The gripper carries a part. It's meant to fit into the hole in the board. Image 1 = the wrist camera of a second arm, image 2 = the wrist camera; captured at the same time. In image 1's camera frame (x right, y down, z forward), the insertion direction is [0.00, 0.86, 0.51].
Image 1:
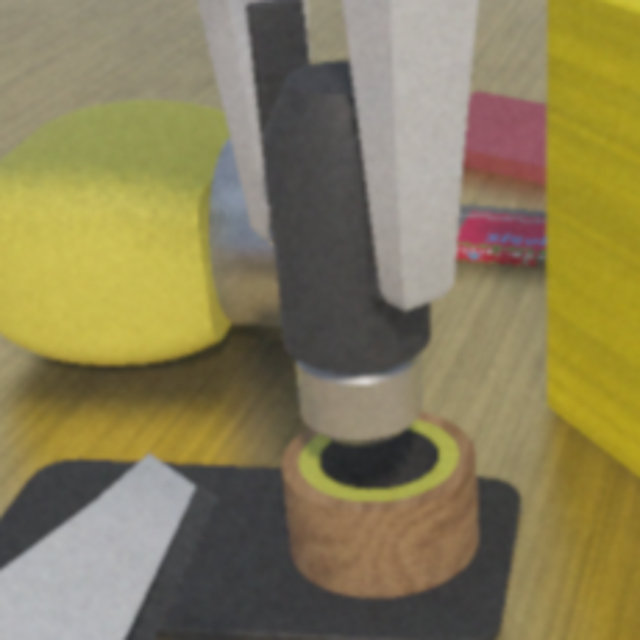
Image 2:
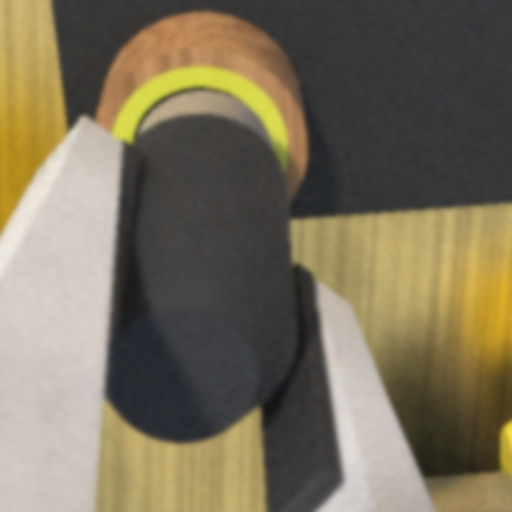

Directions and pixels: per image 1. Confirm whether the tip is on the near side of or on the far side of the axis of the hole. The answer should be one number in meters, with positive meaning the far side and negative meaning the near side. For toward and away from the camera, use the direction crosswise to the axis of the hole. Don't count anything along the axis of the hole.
-0.003
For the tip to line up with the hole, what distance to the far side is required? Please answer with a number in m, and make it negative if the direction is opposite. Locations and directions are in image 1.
0.003
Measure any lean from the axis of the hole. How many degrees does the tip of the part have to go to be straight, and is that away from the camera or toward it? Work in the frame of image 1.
1.8°, toward the camera
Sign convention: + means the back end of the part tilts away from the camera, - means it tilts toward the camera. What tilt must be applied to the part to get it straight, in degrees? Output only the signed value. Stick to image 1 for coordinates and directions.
+1.8
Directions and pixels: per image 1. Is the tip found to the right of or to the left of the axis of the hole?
Left
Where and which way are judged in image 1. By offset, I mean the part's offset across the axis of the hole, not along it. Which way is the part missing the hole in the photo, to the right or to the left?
It's missing it to the left.
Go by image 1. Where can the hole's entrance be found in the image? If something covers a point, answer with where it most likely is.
[379, 457]
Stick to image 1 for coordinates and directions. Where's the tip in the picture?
[363, 421]
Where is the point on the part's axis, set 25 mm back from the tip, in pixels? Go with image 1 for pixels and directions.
[353, 263]
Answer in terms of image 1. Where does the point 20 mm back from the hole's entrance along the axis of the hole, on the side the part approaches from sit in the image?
[370, 336]
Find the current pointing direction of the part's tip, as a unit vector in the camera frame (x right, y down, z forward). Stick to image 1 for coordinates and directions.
[-0.01, 0.85, 0.53]
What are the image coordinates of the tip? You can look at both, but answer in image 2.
[204, 148]
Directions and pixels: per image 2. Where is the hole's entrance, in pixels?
[199, 149]
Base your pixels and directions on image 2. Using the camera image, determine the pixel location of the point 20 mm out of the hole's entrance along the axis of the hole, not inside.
[195, 220]
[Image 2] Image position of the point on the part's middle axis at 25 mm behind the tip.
[195, 240]
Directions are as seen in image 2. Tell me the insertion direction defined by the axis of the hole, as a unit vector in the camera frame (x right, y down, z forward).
[-0.03, -0.28, 0.96]
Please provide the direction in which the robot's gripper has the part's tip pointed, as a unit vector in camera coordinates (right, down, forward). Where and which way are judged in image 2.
[-0.01, -0.25, 0.97]
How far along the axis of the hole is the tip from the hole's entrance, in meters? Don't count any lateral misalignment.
0.008 m
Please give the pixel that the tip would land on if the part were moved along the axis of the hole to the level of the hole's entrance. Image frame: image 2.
[206, 122]
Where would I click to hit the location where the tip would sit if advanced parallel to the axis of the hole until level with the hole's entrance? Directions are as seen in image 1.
[366, 470]
